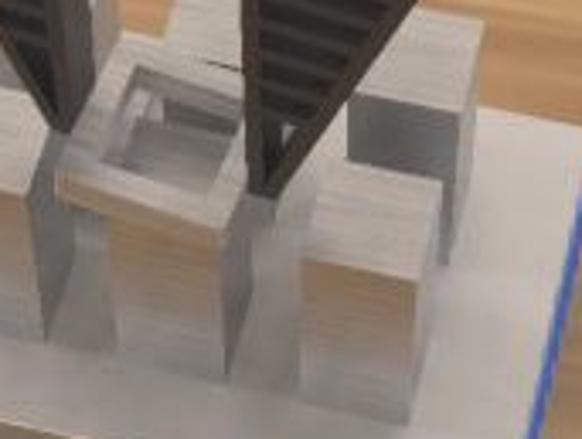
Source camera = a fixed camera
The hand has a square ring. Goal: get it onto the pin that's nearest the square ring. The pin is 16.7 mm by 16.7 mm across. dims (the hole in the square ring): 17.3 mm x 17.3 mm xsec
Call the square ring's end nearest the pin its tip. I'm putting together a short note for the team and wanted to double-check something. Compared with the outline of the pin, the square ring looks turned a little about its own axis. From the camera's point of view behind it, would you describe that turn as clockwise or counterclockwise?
Clockwise
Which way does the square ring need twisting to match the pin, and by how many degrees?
Counterclockwise, 6.2°
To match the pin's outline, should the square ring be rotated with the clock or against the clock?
against
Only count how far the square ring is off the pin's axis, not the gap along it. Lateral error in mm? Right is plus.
-1 mm
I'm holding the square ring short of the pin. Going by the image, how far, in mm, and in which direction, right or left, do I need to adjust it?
1 mm, right
